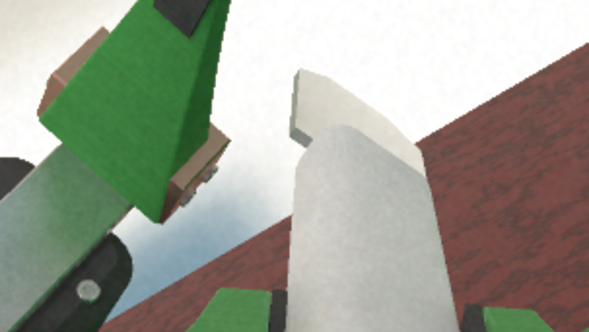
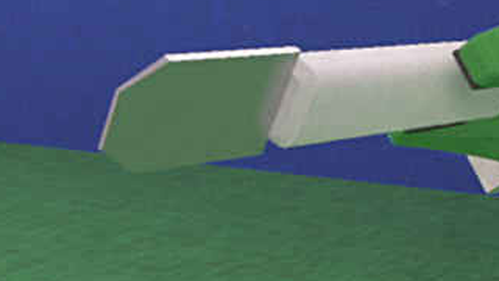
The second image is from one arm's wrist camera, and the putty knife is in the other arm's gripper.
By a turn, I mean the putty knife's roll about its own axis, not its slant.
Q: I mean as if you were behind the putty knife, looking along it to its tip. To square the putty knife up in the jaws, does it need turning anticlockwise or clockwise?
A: Anticlockwise
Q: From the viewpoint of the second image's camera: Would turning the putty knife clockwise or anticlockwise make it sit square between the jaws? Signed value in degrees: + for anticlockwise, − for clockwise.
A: -30
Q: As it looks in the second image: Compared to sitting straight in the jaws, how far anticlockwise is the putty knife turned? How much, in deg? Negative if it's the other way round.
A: 30
